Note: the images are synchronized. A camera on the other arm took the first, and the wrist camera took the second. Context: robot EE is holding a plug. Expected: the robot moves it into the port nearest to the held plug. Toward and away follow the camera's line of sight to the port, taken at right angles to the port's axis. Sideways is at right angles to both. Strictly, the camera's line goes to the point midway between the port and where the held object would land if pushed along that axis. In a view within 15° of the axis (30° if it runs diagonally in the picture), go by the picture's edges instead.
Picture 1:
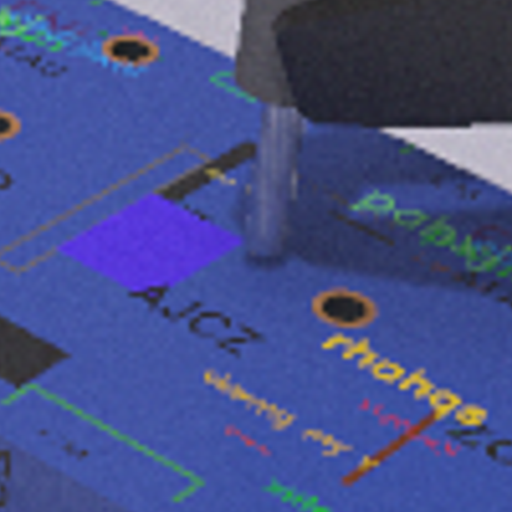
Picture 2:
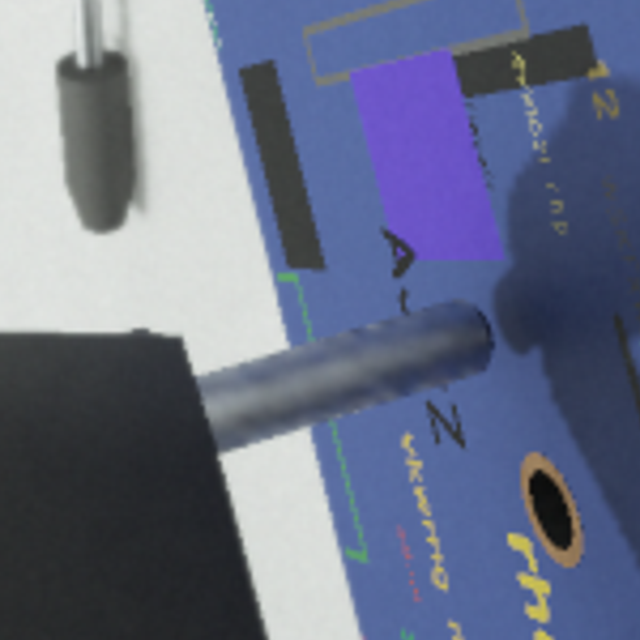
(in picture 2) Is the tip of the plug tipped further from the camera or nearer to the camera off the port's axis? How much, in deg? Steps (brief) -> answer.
If it were straight, the plug would be seen about 66° from end-on
It's seen about 64° from end-on
Its tail end leans 66 - 64 = 2° nearer to the camera, so its tip points further from the camera
Answer: further, 2 degrees
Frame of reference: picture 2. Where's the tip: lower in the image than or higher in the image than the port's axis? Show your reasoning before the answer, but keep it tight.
Tip at (479, 332), port at (551, 509)
Gap along the axis ≈ 1.6 mm
Pushed straight in, it lands at (506, 324)
Its miss has a component of 190.4 px toward the top of the picture
Scale that way ≈ 19.95 px/mm
Offset = 190.4 / 19.95 = 9.5 mm
Answer: higher
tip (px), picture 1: (264, 248)
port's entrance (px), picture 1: (344, 308)
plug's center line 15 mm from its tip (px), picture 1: (284, 108)
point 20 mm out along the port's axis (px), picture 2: (201, 626)
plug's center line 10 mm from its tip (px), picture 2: (310, 384)
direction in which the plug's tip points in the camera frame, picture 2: [0.92, -0.19, 0.33]
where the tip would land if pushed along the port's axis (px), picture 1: (262, 263)
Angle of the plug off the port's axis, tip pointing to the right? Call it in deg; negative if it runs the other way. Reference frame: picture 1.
-1
